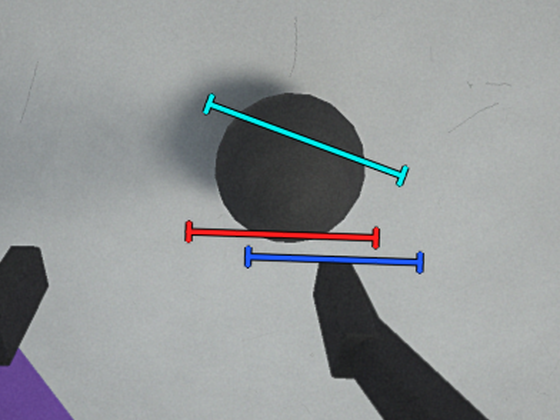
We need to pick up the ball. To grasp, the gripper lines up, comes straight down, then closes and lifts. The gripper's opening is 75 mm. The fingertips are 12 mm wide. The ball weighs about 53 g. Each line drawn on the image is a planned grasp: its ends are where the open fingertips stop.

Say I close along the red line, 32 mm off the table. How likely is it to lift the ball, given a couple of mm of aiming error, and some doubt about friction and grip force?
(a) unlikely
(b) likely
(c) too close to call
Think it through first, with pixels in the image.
Open fingertips: [188, 231] and [375, 237]
Way in: clear.
The fingers overlap it by 13 mm from their tips.
They only catch its edge, so the first finger pushes it aside.
Answer: a
